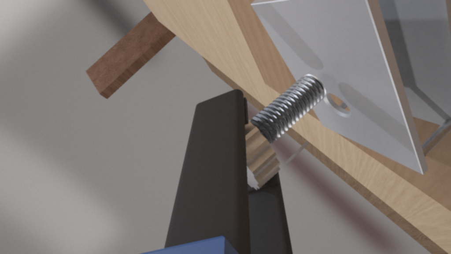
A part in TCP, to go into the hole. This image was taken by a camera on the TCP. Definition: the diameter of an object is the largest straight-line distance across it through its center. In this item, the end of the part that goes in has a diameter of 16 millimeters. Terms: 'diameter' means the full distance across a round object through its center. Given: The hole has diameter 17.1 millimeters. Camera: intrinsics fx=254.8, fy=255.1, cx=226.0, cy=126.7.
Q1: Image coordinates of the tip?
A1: (314, 85)
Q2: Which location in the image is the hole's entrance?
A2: (336, 105)
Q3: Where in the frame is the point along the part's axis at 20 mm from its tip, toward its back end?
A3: (287, 108)
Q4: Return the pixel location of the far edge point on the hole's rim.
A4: (331, 108)
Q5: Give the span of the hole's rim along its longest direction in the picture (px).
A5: 30
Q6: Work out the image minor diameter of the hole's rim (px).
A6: 12
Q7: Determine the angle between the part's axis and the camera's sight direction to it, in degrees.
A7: 56
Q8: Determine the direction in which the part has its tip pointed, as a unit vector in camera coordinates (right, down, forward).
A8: [0.76, -0.61, 0.24]
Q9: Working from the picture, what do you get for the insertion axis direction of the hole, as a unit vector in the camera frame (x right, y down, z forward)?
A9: [0.72, -0.69, 0.04]
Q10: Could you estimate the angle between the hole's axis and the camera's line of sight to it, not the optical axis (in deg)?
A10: 68
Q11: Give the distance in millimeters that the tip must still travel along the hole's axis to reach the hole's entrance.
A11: 8 mm
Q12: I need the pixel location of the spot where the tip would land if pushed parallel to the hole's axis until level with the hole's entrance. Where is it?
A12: (326, 74)
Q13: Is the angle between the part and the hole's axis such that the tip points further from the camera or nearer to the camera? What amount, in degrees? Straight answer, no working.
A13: 12° further
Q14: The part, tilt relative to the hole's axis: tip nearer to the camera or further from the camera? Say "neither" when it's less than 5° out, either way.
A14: further
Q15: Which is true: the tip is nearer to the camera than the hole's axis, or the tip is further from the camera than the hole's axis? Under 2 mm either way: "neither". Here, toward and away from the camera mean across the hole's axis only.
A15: nearer
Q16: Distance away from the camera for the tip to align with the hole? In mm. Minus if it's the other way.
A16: +20
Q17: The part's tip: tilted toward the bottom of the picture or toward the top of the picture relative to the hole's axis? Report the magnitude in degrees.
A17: 2° down
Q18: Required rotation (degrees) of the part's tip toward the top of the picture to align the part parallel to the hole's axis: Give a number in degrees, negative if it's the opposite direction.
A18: +2
